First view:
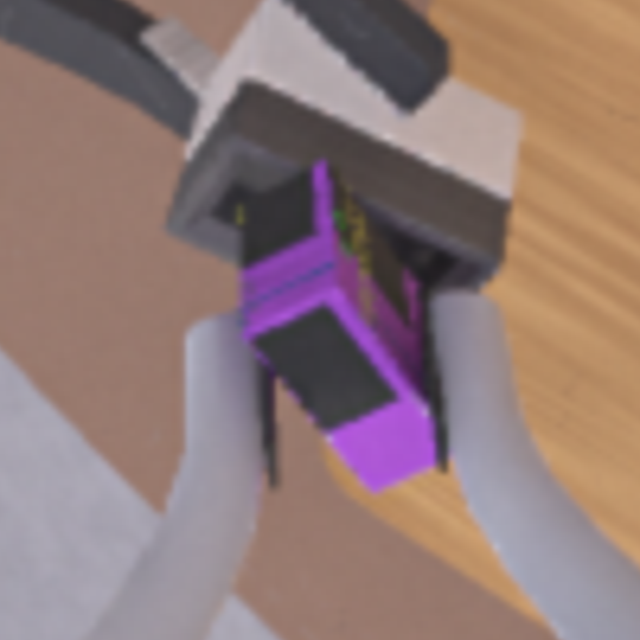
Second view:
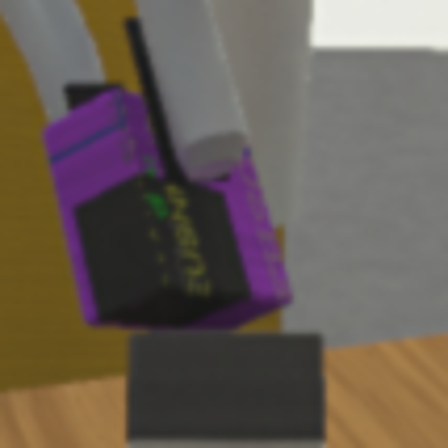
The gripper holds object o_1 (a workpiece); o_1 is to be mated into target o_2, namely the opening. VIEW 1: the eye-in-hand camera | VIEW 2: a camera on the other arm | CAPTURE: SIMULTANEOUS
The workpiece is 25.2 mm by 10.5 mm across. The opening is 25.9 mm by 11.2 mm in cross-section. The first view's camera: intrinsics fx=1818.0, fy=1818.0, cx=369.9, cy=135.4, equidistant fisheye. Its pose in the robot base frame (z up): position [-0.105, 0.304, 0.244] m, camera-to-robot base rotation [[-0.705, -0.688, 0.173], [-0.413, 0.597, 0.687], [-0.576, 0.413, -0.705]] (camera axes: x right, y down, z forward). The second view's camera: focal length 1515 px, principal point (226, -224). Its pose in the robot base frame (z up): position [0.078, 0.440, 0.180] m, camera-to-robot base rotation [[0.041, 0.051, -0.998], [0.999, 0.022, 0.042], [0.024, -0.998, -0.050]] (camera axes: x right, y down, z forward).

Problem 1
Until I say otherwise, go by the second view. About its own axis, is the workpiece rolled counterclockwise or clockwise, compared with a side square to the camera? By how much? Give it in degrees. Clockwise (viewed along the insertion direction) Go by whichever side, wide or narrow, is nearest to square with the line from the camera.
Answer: clockwise, 31°

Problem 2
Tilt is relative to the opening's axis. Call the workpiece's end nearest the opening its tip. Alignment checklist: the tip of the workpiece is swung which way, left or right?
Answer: right

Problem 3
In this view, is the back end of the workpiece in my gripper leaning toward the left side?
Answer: Yes

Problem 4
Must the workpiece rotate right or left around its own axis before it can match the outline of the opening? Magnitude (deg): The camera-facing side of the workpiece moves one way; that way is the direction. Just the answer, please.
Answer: right, 33°

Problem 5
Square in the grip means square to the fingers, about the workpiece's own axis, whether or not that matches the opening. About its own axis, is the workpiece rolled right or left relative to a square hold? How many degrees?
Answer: right, 26°

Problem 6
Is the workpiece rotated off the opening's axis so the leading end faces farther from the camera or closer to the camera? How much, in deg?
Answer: closer, 6°

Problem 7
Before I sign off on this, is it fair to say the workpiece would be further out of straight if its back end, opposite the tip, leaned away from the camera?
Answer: Yes
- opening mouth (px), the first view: (331, 250)
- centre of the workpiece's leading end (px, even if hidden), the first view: (343, 261)
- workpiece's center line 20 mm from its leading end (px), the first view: (354, 387)
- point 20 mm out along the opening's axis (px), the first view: (299, 396)
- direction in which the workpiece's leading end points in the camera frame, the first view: [-0.07, -0.55, 0.83]
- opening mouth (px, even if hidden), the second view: (226, 351)
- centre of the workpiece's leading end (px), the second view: (196, 315)
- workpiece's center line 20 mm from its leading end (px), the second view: (149, 137)
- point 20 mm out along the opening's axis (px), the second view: (226, 157)
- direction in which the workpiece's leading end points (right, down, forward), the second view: [0.27, 0.81, -0.52]
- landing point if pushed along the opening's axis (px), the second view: (195, 352)
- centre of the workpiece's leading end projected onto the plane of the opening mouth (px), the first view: (348, 236)
